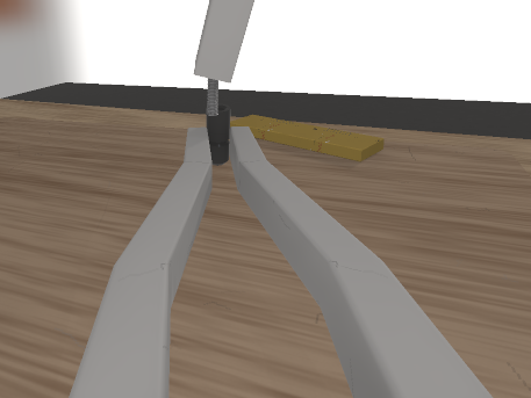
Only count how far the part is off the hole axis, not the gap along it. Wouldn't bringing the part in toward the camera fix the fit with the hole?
No
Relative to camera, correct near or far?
Far
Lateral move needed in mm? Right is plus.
2.2 mm
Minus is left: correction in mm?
2.2 mm
